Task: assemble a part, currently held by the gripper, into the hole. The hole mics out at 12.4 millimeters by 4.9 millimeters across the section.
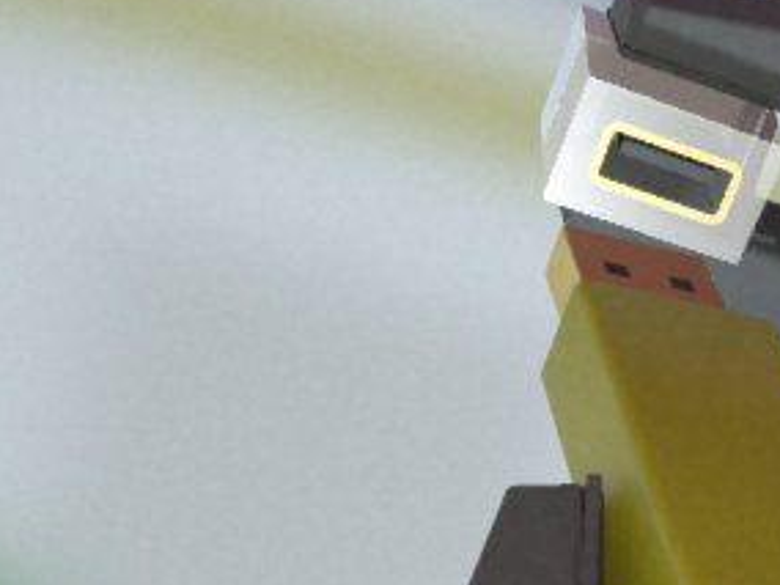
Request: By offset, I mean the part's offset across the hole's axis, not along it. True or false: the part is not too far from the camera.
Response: True
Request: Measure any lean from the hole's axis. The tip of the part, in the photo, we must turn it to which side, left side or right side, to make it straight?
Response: right
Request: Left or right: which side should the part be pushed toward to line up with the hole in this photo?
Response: right
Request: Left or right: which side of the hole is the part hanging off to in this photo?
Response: left
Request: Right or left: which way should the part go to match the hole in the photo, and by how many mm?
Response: Right, 4.8 mm
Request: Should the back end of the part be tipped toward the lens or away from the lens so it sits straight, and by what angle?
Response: Toward the lens, 7°
